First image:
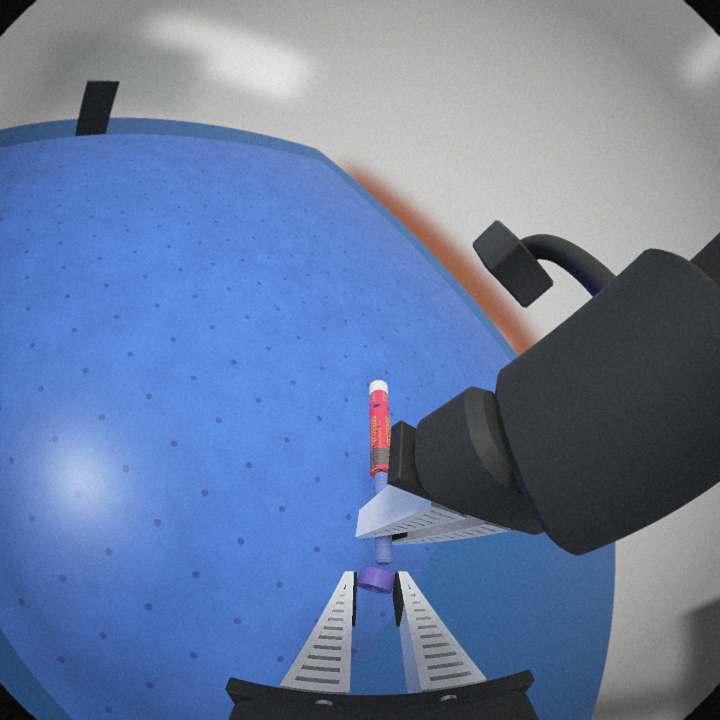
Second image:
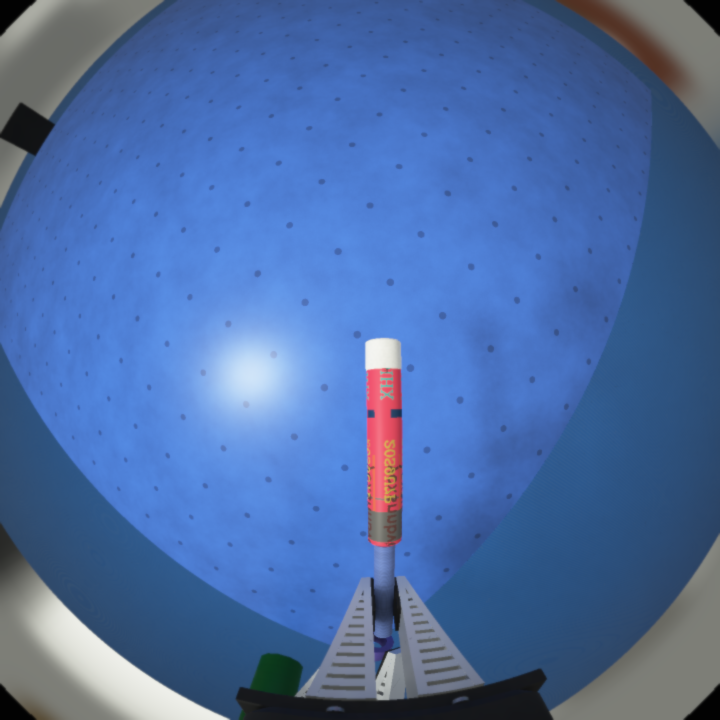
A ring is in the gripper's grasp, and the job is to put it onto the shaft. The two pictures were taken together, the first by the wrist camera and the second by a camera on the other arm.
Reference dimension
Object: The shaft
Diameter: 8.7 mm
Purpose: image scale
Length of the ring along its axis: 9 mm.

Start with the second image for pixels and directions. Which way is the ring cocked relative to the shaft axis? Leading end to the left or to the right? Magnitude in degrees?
13 degrees right

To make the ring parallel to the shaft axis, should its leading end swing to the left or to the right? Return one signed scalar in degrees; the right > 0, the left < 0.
-13

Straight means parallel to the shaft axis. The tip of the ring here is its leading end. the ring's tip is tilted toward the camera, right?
yes

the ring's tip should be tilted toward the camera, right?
no
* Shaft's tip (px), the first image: (383, 563)
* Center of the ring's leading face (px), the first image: (378, 572)
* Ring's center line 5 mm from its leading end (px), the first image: (375, 581)
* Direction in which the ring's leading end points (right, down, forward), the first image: [0.30, -0.55, 0.78]
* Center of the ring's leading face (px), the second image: (376, 640)
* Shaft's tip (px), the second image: (382, 634)
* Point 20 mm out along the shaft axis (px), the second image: (382, 659)
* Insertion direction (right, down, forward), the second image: [-0.01, -0.99, 0.16]
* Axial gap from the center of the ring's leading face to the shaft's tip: 5.0 mm
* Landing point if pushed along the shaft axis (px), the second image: (376, 633)
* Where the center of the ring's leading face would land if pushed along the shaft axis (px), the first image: (378, 563)

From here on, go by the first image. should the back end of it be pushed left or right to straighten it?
right

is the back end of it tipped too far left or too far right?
left
